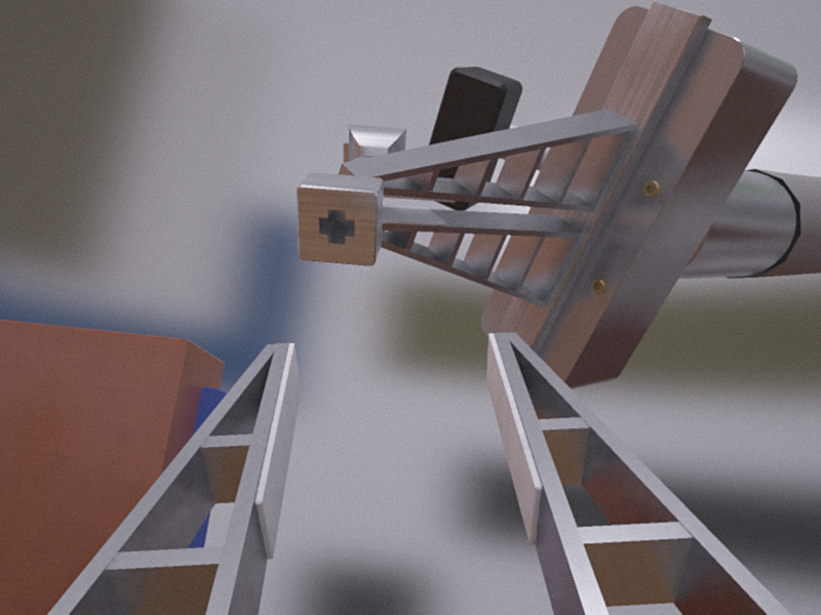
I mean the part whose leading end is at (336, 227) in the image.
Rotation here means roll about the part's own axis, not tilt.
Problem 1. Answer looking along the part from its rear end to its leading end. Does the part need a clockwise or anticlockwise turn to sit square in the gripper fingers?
anticlockwise

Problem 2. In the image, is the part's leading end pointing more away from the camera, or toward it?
toward
